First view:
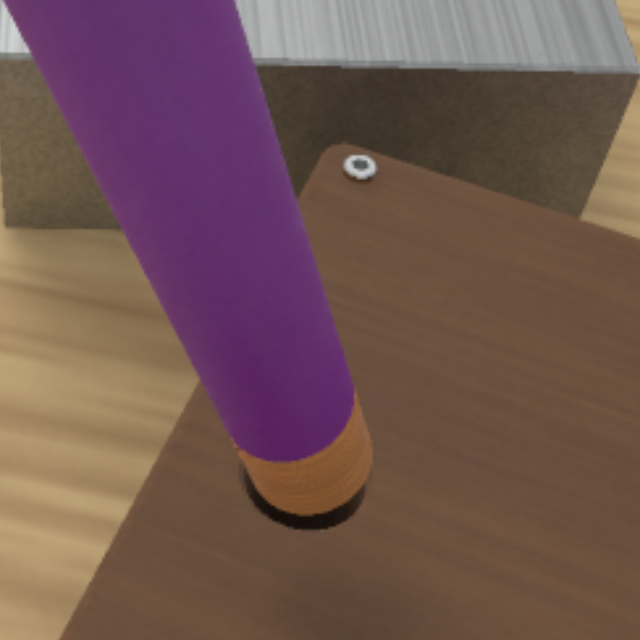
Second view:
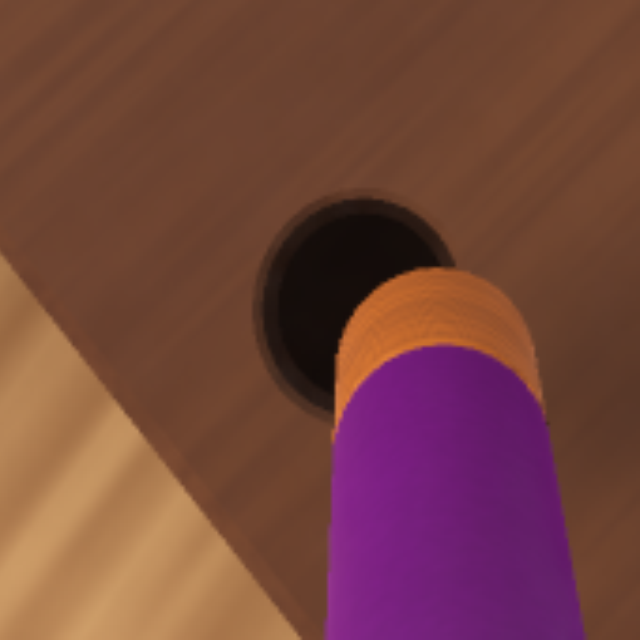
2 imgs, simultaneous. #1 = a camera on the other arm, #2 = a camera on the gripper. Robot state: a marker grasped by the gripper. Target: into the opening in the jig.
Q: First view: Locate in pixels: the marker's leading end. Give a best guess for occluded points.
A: (312, 461)
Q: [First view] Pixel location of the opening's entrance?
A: (305, 474)
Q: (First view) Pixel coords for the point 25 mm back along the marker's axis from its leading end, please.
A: (256, 325)
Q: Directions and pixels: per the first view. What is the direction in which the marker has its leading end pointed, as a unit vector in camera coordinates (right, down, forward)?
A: [0.27, 0.44, 0.86]
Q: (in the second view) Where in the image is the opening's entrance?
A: (362, 305)
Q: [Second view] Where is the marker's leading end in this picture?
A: (435, 363)
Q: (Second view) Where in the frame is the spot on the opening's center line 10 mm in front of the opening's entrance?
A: (362, 306)
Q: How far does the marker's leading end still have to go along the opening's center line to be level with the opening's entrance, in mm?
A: 9.9 mm
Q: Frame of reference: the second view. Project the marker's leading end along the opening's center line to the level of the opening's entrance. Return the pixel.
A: (431, 359)
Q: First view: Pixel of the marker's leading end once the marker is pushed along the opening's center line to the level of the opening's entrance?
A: (298, 517)
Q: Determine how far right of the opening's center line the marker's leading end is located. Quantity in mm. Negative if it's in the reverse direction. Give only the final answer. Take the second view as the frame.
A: 4.4
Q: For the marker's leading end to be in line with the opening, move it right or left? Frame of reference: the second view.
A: left
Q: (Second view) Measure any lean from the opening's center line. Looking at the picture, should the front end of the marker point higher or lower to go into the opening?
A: lower
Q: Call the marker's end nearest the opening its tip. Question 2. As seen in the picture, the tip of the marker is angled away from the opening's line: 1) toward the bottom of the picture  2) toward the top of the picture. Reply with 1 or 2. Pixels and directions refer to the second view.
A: 2
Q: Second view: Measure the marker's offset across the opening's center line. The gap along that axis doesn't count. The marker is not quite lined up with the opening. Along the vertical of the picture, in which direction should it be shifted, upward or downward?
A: Upward
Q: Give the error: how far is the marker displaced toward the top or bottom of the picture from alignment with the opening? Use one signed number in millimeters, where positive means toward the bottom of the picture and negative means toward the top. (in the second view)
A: +3.1 mm
